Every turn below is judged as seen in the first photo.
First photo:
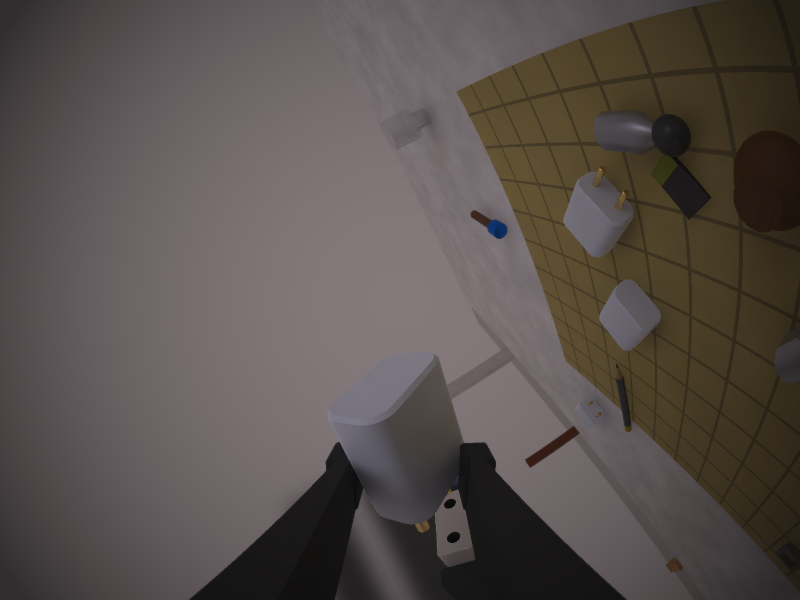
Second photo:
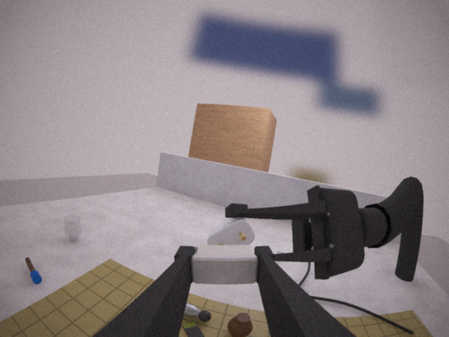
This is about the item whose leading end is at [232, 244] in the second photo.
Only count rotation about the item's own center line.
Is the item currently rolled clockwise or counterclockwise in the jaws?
Clockwise

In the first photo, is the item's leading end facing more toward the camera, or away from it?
Away
